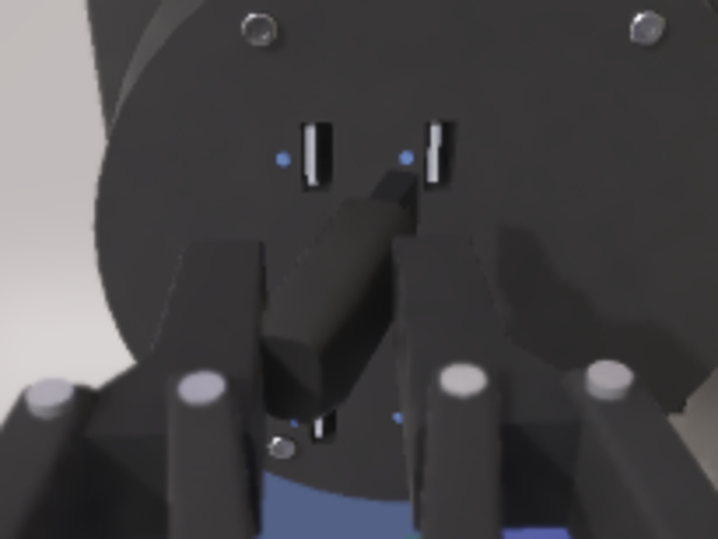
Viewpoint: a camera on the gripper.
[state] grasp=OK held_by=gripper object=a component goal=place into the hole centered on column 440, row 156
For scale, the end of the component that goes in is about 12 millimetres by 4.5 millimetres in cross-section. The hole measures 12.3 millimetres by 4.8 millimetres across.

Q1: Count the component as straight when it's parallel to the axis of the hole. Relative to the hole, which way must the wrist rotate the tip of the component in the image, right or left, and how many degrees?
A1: Left, 21 degrees
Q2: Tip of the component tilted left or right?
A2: Right
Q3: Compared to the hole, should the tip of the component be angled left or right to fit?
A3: Left.
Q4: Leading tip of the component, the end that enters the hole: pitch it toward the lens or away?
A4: Toward the lens
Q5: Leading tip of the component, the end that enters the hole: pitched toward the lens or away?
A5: Away
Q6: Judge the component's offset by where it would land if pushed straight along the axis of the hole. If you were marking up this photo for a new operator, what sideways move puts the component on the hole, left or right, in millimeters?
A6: Right, 6.6 mm
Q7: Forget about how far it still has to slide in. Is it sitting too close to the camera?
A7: Yes
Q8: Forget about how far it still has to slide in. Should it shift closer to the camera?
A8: No
